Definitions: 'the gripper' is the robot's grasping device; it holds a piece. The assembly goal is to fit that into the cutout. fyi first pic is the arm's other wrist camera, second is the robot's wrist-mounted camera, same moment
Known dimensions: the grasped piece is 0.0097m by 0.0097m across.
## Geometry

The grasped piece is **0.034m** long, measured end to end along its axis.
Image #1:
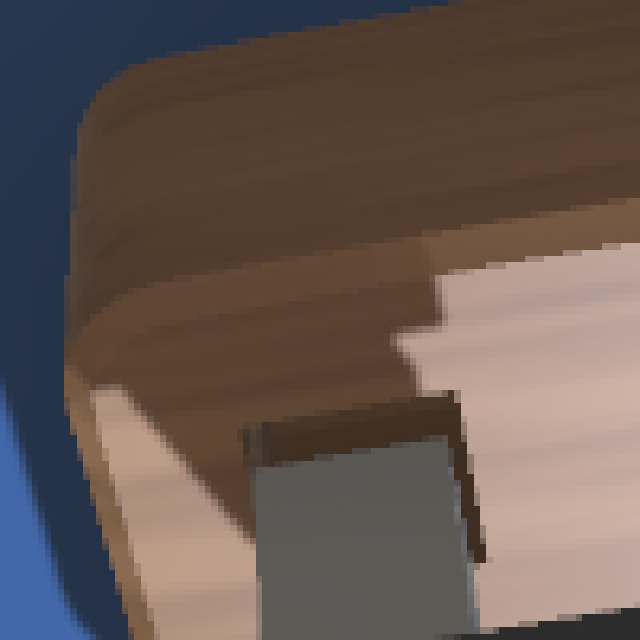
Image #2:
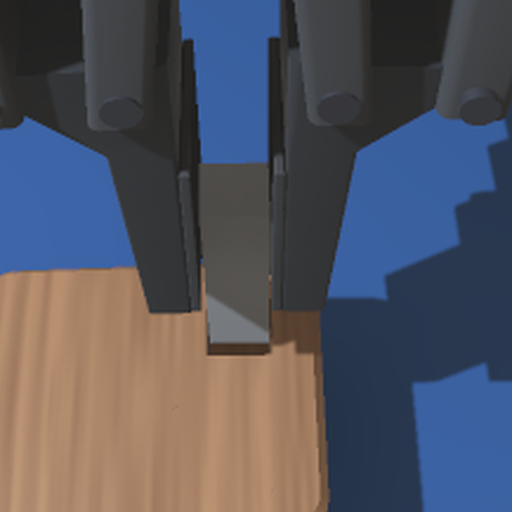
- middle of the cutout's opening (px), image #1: (366, 497)
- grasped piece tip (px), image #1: (366, 530)
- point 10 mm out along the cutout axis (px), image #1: (377, 618)
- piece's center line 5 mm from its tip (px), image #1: (372, 591)
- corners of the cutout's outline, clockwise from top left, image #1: (238, 428), (456, 390), (488, 563), (280, 598)
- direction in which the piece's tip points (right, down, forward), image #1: [-0.01, -0.65, 0.76]
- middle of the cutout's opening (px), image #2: (239, 326)
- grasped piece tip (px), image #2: (239, 317)
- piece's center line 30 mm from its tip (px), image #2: (235, 208)
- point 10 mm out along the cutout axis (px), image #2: (238, 295)
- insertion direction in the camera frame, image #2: [0.02, 0.41, 0.91]
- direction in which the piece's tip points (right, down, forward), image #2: [0.02, 0.41, 0.91]
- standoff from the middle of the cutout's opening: 0.003 m
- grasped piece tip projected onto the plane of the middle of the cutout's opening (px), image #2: (239, 326)
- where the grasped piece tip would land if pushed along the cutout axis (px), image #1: (363, 497)

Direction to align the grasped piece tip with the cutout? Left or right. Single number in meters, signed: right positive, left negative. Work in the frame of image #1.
0.000
